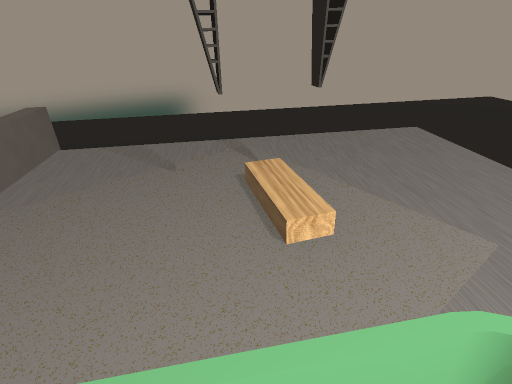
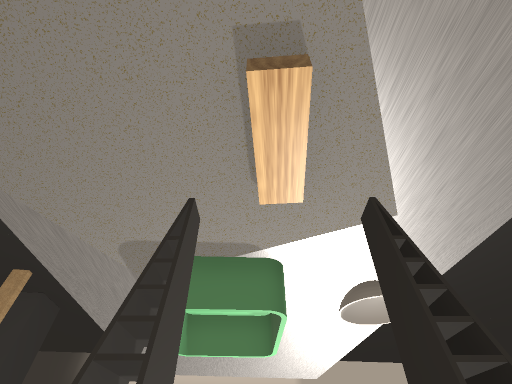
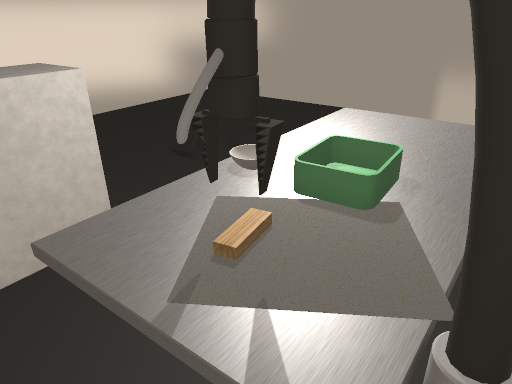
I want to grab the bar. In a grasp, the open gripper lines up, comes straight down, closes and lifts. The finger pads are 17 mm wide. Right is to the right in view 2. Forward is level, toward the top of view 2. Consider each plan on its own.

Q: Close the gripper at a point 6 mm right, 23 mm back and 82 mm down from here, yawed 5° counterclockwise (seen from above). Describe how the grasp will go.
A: The fingers miss it, and close on air.

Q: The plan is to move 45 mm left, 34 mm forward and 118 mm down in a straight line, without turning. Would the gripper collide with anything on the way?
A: Yes.

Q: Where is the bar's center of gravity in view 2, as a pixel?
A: [279, 142]
